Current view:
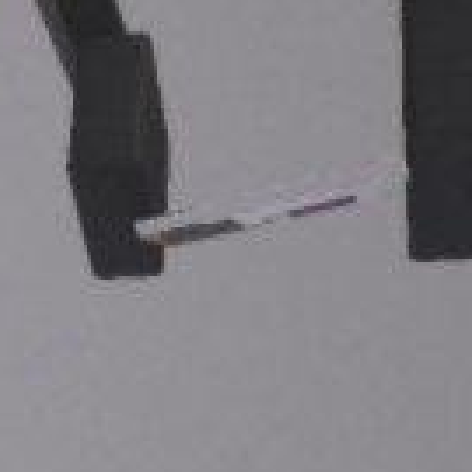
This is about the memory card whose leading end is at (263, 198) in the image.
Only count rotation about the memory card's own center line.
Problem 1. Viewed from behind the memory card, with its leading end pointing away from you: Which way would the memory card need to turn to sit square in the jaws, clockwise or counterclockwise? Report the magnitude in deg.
Counterclockwise, 12°
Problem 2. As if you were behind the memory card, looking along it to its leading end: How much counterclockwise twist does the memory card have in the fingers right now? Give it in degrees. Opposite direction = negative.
-12
